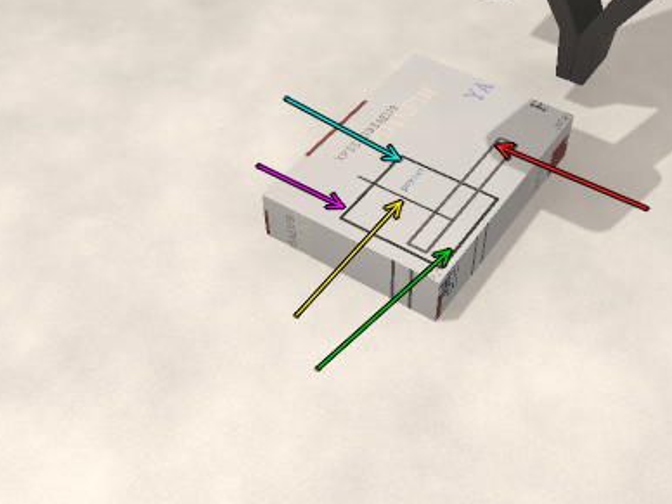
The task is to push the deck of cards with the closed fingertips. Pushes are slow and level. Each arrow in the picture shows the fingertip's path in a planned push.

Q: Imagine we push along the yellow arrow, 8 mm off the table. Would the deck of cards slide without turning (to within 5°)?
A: Yes
